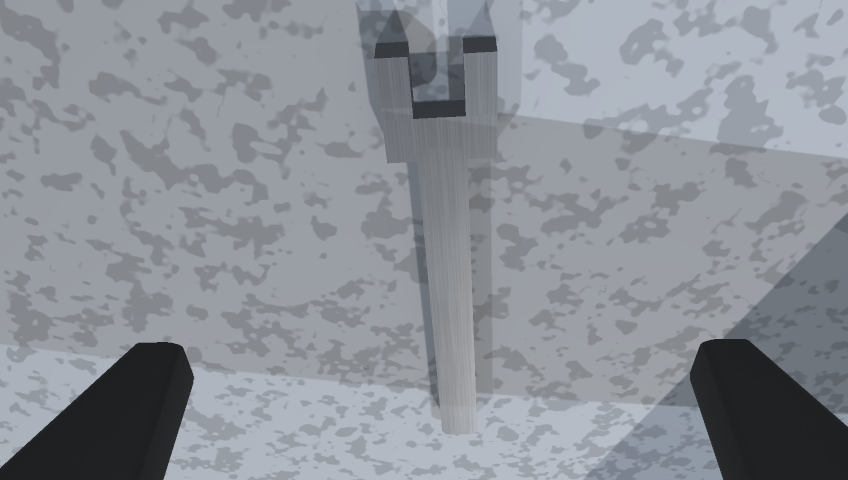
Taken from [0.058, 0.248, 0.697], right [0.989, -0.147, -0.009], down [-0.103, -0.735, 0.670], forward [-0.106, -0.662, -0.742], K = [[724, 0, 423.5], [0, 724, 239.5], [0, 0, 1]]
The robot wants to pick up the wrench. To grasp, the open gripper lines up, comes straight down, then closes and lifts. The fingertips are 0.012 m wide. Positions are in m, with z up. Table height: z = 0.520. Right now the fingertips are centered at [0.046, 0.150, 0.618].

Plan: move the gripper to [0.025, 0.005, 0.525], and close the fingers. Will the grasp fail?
No.
